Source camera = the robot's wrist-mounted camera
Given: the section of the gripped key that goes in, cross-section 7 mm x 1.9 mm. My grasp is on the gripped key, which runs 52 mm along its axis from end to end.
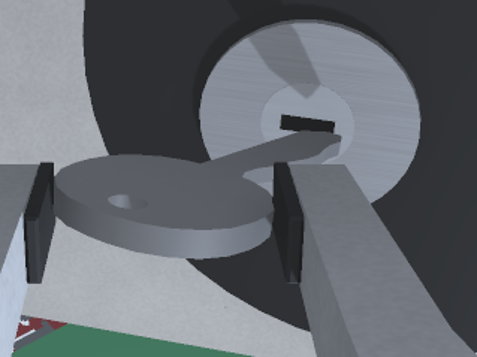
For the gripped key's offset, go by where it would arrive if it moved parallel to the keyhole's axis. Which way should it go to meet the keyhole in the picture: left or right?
Left
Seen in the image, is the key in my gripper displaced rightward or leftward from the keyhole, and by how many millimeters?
Rightward, 3.9 mm
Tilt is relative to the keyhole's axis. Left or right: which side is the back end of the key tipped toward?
Left
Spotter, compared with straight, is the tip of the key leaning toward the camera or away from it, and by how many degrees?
Away from the camera, 15°
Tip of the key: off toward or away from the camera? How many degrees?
Away, 15°
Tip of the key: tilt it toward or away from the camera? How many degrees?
Toward, 15°
